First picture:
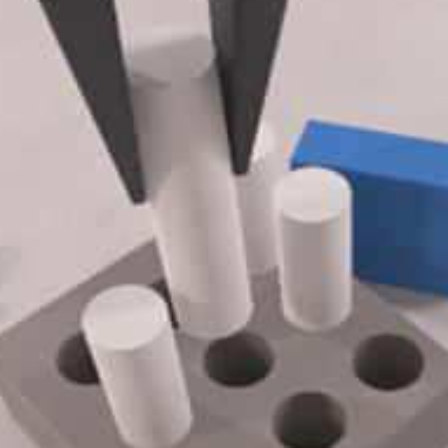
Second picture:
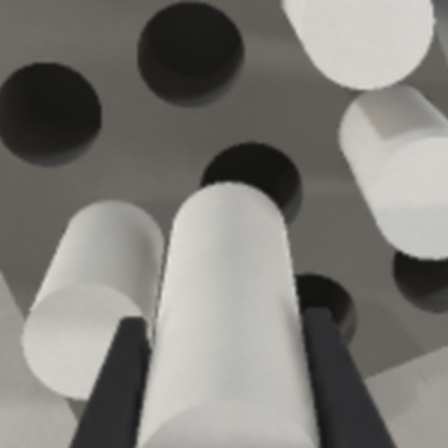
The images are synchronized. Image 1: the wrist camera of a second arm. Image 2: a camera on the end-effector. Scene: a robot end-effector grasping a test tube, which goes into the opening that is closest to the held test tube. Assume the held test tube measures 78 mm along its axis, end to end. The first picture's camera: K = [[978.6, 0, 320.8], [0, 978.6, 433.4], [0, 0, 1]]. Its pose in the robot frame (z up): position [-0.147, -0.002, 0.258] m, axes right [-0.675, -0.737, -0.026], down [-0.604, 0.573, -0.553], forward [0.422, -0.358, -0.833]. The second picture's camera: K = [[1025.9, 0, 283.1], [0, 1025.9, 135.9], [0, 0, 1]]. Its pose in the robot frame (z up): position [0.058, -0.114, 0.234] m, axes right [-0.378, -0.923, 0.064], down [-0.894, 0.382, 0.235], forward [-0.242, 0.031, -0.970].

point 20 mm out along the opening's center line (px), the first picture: (231, 313)
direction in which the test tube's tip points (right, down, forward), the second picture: [-0.05, -0.24, 0.97]
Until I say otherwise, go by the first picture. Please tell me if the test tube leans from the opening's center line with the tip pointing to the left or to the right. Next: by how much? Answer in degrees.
right, 0.7°
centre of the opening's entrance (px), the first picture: (238, 359)
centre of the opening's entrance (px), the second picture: (251, 192)
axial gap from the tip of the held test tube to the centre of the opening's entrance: 23.6 mm
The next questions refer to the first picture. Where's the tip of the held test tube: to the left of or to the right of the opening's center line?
left
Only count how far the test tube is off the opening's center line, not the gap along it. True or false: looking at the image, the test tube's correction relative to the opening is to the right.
True
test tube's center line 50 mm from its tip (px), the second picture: (228, 364)
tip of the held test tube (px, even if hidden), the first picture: (214, 311)
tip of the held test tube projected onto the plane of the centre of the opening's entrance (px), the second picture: (227, 196)
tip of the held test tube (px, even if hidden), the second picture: (229, 235)
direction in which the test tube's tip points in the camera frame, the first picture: [0.04, 0.54, 0.84]
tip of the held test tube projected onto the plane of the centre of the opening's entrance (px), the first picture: (223, 365)
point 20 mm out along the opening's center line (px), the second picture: (255, 224)
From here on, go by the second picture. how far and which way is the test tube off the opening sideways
4.8 mm left
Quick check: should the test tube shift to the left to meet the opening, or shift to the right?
It should shift to the right.
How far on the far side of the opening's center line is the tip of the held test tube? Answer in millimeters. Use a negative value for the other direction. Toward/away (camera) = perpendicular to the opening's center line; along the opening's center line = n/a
0.4
